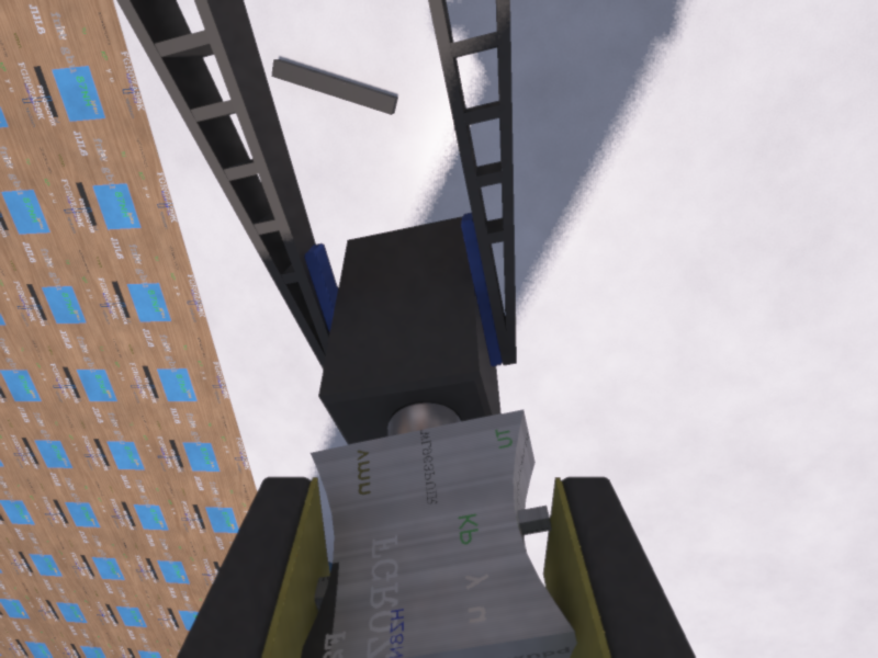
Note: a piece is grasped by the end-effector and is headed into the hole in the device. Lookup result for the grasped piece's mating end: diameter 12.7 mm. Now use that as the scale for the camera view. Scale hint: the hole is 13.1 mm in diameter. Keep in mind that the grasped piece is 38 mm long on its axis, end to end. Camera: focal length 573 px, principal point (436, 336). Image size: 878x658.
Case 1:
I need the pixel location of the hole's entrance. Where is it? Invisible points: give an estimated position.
(425, 424)
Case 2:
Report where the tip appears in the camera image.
(424, 425)
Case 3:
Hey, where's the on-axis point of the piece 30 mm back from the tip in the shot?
(436, 604)
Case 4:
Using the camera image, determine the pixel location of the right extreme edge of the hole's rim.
(462, 424)
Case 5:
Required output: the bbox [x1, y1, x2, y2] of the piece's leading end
[389, 403, 458, 445]
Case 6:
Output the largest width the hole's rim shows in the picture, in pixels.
73 px
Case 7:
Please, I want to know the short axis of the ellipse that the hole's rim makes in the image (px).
44 px
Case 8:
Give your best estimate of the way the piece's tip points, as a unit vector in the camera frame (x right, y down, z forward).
[-0.07, -0.70, 0.71]
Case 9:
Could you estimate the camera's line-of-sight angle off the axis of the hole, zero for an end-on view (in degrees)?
54°
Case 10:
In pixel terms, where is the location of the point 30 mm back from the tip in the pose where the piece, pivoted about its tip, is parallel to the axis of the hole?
(421, 605)
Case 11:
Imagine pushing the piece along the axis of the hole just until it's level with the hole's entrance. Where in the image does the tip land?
(424, 415)
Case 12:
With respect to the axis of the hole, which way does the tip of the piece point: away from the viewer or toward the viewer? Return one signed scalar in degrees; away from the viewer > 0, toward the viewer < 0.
0
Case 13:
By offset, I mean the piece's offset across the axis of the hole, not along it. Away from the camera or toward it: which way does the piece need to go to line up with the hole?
away
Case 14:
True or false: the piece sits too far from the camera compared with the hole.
False
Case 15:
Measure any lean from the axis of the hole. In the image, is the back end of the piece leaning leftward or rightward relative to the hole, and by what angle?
Rightward, 4°
